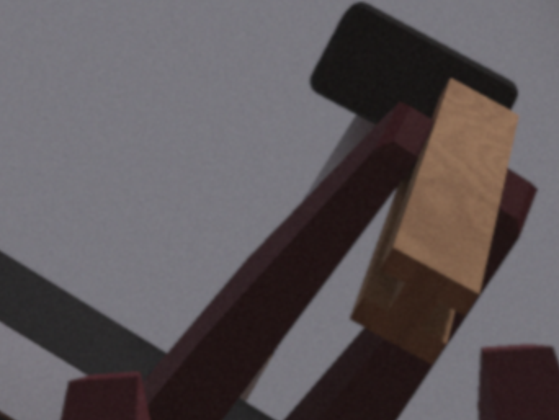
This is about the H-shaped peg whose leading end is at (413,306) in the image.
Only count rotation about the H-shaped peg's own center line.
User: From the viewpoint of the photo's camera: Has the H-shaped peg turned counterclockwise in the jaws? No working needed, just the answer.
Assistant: Yes
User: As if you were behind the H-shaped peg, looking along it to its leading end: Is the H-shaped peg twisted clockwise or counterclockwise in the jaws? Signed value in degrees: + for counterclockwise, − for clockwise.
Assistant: -4
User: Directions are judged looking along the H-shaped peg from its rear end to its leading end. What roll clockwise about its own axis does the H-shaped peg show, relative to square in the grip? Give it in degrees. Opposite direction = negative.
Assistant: 4
